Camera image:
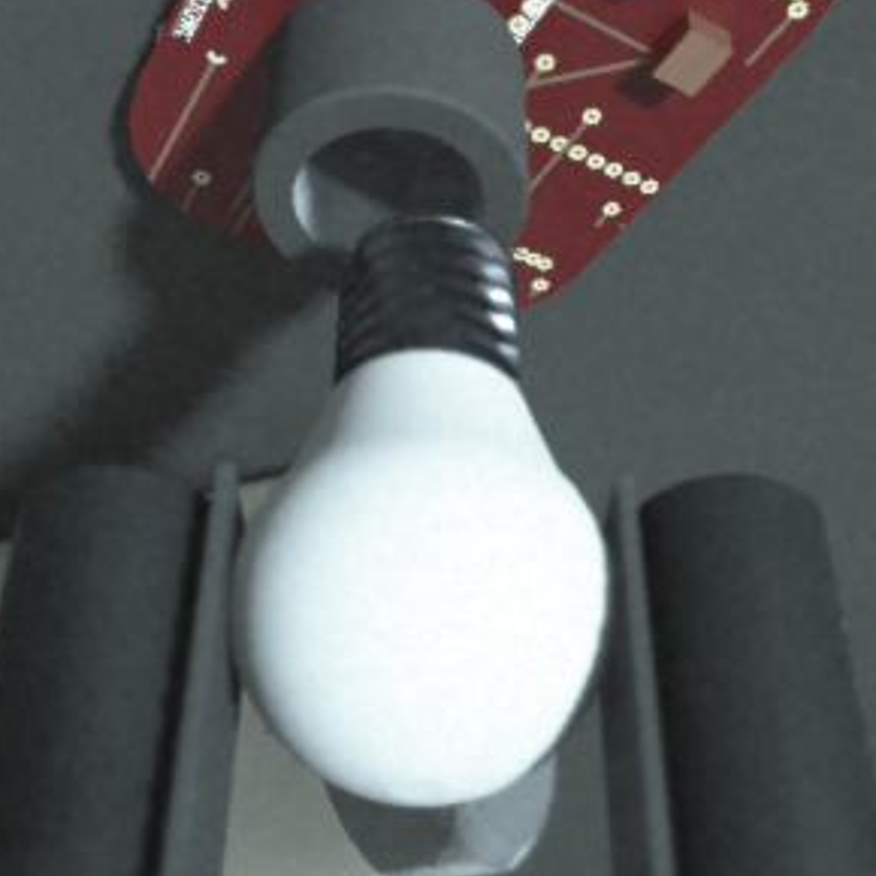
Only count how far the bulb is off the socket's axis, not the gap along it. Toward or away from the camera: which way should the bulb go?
Toward the camera
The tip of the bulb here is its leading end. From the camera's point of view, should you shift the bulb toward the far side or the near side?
The near side
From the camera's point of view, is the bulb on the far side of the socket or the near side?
The far side
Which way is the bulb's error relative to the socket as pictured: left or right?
Right
